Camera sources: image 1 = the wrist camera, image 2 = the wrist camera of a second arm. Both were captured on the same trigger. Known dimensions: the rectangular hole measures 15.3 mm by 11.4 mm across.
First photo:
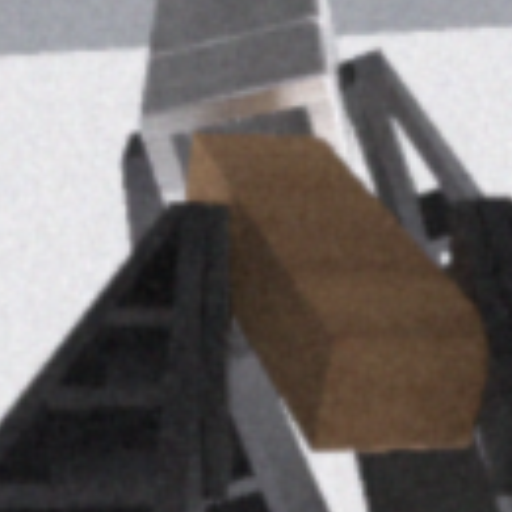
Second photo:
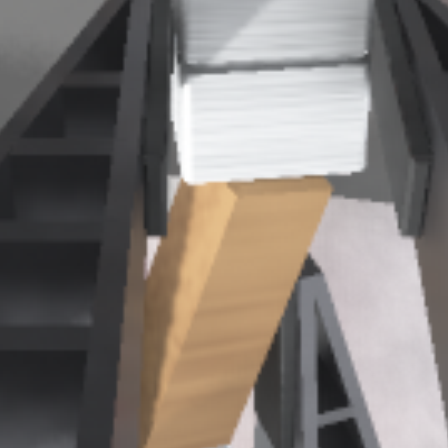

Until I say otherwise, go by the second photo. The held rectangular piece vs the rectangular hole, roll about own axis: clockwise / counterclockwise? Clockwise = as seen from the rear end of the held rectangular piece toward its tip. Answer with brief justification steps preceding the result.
Across its tip, its midline runs from (223, 162) to (305, 157)
Matched to the rectangular hole, that would run from (216, 149) to (313, 169)
So it's rolled about 24° clockwise
Final answer: Clockwise
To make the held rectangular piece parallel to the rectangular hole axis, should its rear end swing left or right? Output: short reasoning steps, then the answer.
Tip at (265, 159)
30 mm back along its center line: (196, 344)
If it were straight, that would be at (263, 348)
The difference has a component of 66.2 px left
At about 7.35 px/mm, that's 66.2 / 7.35 = 9.0 mm
Its rear end leans asin(9.0 / 30) = 17° that way, so its tip points right
Final answer: Right
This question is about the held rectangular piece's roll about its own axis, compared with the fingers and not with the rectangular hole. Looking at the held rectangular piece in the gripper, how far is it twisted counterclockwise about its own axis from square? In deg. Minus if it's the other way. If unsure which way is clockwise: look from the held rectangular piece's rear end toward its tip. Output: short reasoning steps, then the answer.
Across its tip, its midline runs from (223, 162) to (305, 157)
Square in the fingers, that would run from (219, 156) to (309, 162)
So it's rolled about 10° clockwise
Final answer: -10
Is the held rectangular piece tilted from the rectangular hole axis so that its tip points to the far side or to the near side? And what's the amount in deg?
2° to the far side
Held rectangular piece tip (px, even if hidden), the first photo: (249, 177)
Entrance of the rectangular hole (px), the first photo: (250, 164)
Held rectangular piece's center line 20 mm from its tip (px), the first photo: (308, 259)
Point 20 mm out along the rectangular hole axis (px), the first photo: (251, 263)
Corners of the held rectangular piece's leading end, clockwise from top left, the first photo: (199, 138), (309, 141), (296, 214), (188, 213)
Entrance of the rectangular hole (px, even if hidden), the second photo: (264, 140)
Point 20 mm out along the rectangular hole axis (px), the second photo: (262, 271)
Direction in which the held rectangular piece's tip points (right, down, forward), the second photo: [0.29, -0.87, -0.40]
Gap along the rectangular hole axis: 2.9 mm
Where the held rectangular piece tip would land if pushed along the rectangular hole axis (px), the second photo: (265, 139)
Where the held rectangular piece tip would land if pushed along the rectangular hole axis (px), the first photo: (249, 164)
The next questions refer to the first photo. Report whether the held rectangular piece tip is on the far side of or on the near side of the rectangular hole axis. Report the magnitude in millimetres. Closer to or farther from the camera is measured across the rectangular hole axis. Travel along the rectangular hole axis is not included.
0.0 mm
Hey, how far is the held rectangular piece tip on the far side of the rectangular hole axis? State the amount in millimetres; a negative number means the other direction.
0.0
